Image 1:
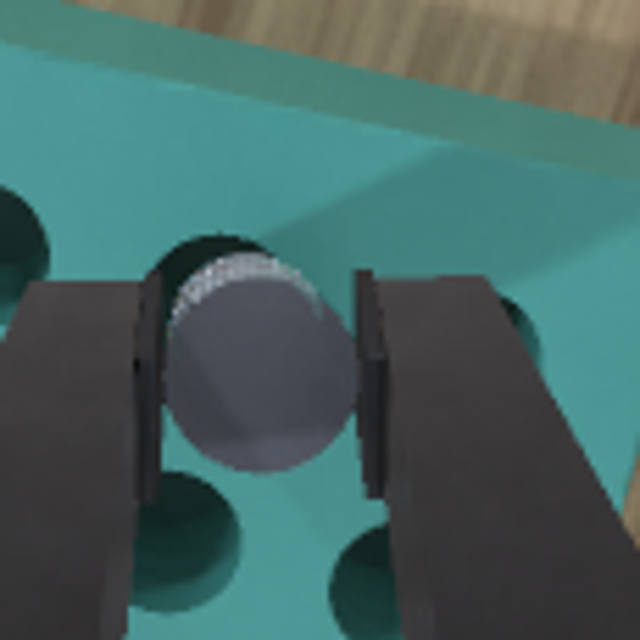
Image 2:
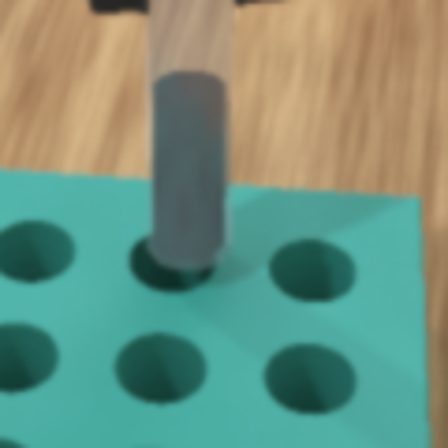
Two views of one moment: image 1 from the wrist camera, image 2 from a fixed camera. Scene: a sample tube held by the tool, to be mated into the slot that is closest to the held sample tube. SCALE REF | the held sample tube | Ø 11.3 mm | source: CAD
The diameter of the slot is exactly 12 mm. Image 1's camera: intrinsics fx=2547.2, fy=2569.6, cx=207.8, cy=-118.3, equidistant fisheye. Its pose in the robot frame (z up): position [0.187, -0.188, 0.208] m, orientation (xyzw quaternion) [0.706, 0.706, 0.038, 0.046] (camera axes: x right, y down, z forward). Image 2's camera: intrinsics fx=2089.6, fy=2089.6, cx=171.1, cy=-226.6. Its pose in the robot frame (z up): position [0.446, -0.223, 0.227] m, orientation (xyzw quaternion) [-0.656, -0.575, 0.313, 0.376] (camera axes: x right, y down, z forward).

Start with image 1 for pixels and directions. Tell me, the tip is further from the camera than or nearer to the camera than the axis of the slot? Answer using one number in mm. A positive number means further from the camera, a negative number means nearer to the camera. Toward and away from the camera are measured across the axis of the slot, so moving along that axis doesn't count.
+1
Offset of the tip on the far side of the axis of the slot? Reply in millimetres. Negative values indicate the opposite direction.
+1
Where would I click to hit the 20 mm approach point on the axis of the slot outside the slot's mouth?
x=216, y=394
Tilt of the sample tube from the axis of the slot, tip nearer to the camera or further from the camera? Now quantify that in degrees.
Further, 13°
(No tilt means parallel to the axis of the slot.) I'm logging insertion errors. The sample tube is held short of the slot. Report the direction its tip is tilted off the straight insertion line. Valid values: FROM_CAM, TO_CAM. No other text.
FROM_CAM
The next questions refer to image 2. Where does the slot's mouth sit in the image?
x=172, y=260
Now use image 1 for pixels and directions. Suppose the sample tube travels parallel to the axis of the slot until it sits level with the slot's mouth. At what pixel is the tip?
x=247, y=319
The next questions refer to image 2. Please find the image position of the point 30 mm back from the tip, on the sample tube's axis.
x=189, y=48
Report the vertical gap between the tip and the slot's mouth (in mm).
2 mm
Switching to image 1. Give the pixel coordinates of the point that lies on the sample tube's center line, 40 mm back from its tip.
x=259, y=371
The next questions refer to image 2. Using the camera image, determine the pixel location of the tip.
x=188, y=250
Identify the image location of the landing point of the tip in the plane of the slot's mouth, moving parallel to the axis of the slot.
x=188, y=262
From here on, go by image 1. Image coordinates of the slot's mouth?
x=218, y=311
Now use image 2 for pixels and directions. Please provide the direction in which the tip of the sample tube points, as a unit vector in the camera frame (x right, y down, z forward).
[0.00, 0.95, 0.32]
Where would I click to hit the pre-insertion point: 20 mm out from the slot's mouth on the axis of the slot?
x=175, y=148
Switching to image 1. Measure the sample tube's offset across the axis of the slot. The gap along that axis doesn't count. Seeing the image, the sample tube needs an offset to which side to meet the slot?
The left
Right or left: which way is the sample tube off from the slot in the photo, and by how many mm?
Right, 2 mm
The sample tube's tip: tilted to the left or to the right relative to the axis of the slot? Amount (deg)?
Left, 1°
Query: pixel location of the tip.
x=247, y=328
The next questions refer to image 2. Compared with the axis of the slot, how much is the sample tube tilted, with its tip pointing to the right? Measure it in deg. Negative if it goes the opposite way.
+1
